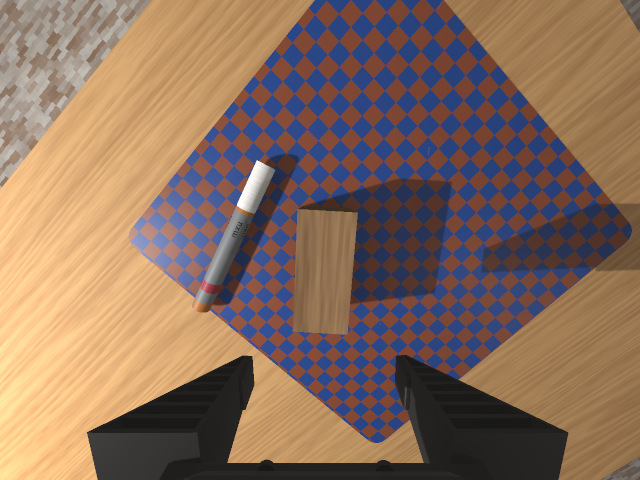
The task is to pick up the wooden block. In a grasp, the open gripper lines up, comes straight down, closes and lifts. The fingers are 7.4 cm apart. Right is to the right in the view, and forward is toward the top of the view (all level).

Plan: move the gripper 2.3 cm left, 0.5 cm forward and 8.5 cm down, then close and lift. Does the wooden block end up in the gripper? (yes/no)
no

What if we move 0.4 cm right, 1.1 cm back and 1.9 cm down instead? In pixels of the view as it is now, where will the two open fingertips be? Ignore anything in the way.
(269, 364) and (391, 364)

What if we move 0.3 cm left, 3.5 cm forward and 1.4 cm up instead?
(232, 324) and (401, 323)
